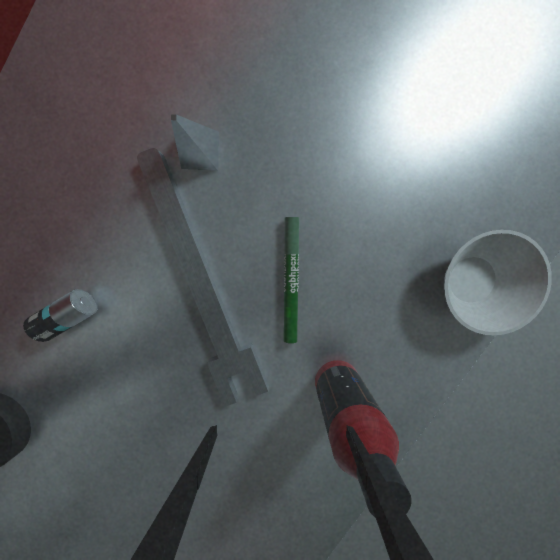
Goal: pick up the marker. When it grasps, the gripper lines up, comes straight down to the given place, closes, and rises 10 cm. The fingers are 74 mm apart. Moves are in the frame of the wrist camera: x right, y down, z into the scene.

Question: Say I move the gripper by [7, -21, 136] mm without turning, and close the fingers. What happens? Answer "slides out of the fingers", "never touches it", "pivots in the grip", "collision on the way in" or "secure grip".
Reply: never touches it
